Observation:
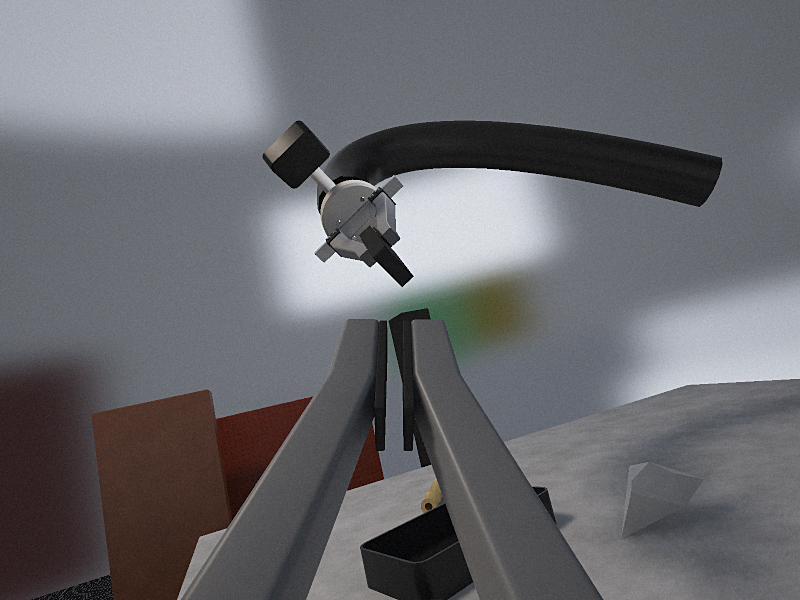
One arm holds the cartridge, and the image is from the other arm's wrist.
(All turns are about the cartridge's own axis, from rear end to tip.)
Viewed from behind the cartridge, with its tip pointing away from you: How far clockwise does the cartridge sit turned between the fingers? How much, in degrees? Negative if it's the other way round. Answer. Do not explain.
0
